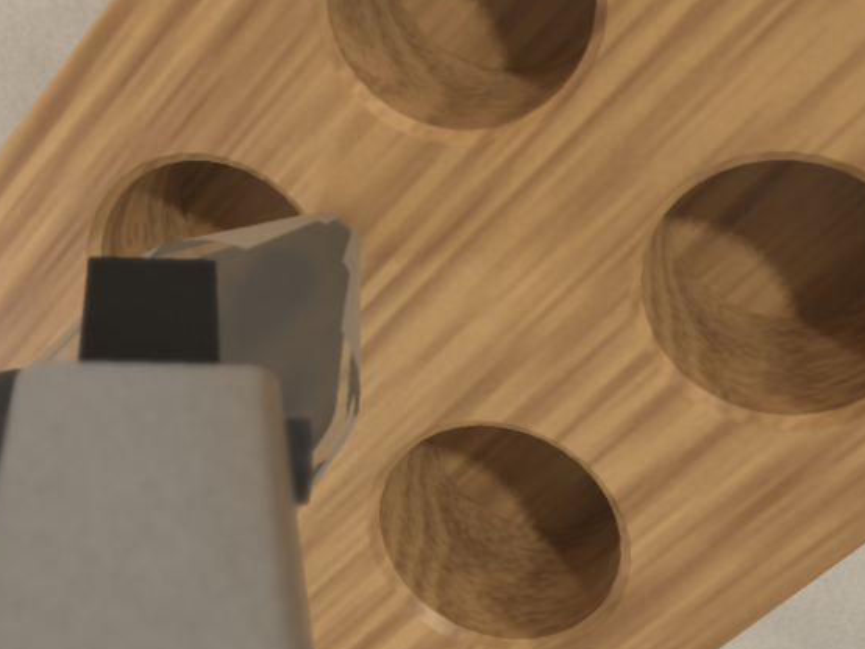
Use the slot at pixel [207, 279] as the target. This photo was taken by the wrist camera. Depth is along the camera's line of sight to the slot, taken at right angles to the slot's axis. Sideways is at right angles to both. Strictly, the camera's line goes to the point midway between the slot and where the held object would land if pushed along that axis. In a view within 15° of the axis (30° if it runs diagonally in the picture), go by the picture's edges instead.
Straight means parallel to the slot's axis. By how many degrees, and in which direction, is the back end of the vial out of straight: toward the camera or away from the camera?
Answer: 11.4°, away from the camera
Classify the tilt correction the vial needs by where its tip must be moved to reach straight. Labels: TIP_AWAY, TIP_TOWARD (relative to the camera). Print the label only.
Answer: TIP_AWAY
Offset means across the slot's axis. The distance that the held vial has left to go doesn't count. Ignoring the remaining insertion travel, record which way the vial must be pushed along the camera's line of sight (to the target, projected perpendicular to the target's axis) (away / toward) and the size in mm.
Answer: Away, 14.8 mm
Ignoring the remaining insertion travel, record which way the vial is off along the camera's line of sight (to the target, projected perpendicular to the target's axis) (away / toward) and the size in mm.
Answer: Toward, 14.8 mm
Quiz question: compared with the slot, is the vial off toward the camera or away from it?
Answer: Toward it
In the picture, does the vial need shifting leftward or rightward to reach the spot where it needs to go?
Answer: It needs shifting leftward.
